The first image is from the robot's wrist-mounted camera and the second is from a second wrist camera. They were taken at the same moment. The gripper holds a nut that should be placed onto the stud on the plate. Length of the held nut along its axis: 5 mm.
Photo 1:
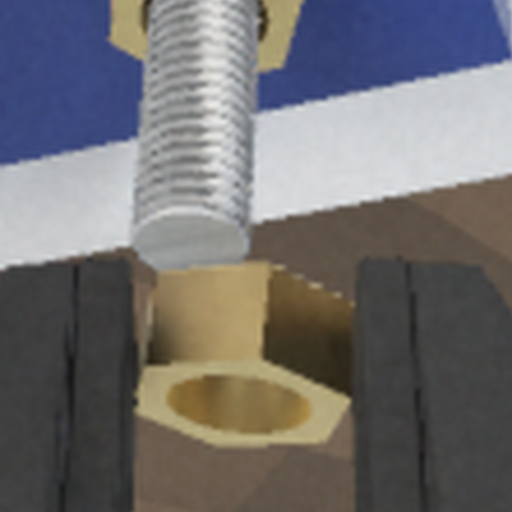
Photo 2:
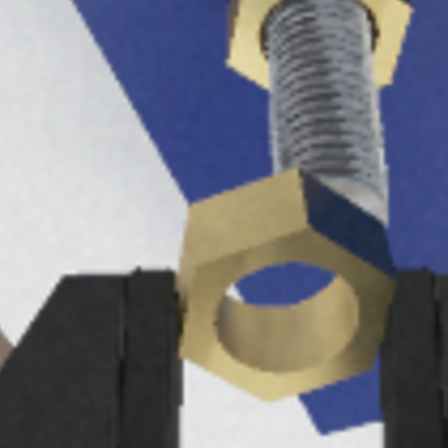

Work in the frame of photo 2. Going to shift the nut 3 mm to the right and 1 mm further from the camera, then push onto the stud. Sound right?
No. Tilt the nut's rear end 4° to the left and 7° further from the camera, pivoting on its leading end. Then make that move, and slide it straight on.
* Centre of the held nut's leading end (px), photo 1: (249, 309)
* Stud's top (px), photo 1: (190, 245)
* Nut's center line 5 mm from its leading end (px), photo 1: (238, 403)
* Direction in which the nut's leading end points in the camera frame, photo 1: [0.10, -0.90, 0.42]
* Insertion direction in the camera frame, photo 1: [0.03, -0.84, 0.54]
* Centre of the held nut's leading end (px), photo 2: (276, 254)
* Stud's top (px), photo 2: (332, 219)
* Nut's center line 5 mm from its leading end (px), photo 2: (286, 318)
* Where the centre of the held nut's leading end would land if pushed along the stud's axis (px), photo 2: (274, 210)
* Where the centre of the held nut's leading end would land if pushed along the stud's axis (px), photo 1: (251, 256)
